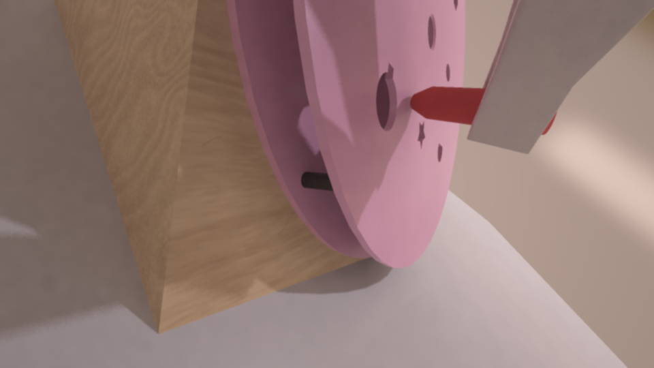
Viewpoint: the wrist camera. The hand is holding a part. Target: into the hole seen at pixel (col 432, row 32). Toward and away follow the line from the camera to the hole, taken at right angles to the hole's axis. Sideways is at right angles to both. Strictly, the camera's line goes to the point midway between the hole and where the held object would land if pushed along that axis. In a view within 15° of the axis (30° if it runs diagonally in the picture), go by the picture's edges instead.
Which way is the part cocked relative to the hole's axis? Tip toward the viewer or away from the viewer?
away

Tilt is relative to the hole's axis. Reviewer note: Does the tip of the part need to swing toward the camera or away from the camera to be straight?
The tip needs to swing 20.6° toward the camera.

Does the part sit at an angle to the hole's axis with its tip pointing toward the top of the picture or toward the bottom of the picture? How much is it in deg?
up, 5.5 deg

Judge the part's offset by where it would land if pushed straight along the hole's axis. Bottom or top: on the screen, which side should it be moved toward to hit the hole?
top

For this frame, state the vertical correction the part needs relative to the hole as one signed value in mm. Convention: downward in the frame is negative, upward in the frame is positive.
+25.2 mm

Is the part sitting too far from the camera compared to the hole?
No

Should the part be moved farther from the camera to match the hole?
Yes
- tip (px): (414, 101)
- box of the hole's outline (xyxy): [428, 15, 435, 49]
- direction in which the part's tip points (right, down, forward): [-0.61, -0.30, 0.73]
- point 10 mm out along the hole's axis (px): (456, 27)
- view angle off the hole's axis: 77.2 deg
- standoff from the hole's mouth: 0.12 cm
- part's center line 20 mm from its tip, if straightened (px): (473, 97)
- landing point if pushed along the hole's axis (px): (411, 101)
